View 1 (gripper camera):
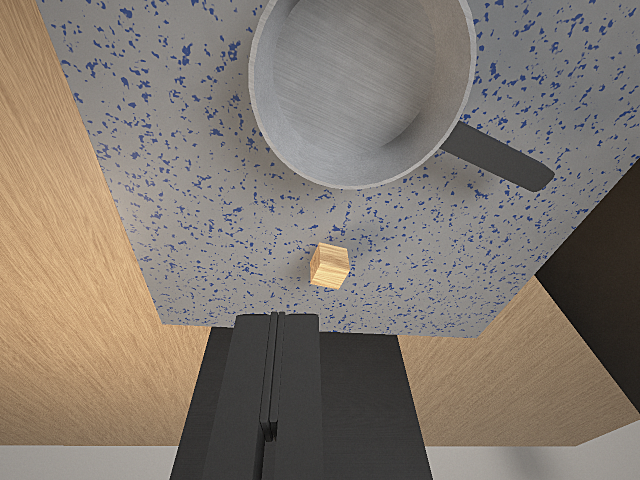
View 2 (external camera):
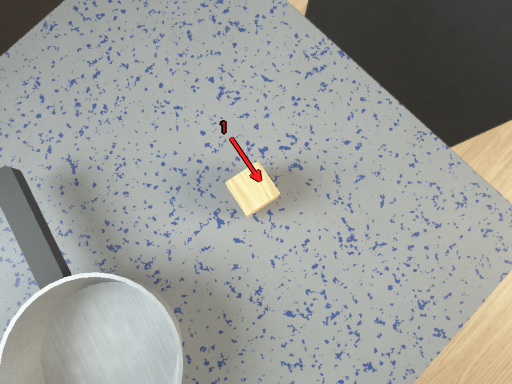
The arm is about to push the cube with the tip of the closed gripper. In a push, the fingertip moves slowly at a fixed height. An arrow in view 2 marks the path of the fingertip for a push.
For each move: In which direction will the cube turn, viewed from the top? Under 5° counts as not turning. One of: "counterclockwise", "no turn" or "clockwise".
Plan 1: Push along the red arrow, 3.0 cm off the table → clockwise
